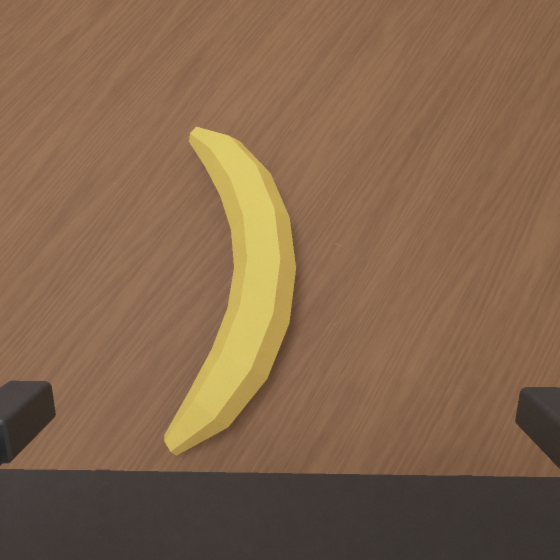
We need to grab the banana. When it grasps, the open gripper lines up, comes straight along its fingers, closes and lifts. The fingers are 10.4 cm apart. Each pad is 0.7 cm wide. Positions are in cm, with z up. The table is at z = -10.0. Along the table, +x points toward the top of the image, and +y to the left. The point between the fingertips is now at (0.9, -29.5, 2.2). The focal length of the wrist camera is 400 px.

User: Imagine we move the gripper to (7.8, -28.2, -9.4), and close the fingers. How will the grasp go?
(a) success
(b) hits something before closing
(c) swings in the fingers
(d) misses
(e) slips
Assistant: a

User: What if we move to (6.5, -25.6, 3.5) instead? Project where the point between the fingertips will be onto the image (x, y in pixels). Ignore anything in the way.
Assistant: (119, 152)

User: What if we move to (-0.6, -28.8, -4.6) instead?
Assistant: (267, 440)

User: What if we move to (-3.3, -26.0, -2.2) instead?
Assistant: (169, 547)

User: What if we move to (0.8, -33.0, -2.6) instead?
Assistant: (388, 403)
